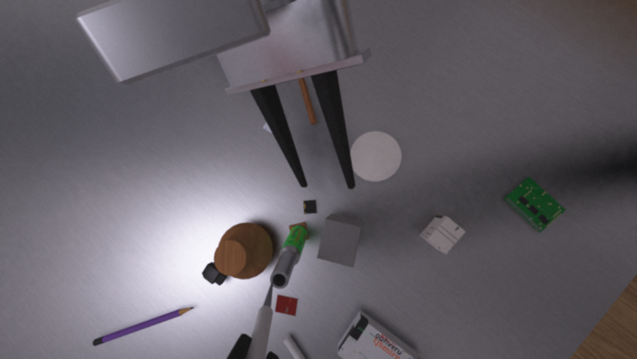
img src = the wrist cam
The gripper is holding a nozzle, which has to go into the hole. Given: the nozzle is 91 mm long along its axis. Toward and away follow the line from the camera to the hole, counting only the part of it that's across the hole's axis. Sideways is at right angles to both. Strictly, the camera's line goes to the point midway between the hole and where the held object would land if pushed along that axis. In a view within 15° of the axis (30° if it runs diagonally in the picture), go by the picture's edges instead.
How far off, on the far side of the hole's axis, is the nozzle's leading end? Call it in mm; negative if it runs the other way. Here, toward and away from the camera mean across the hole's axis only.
2.6
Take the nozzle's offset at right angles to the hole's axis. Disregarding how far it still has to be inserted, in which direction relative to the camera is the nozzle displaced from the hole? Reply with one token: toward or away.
away
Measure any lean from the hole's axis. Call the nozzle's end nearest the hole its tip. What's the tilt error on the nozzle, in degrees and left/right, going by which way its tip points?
7° left
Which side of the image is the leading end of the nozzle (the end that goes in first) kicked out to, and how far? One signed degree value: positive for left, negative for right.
7°
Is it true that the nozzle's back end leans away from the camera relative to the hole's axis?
No
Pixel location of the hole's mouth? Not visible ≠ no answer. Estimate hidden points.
(279, 280)
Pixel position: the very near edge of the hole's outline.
(281, 274)
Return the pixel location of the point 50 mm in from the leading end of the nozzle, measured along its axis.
(263, 323)
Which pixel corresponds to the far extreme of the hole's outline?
(276, 285)
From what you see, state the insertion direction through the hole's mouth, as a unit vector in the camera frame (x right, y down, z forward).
[0.08, -0.11, 0.99]
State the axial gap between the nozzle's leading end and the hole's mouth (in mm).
0.2 mm
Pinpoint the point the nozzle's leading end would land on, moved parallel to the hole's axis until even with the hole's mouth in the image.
(272, 280)
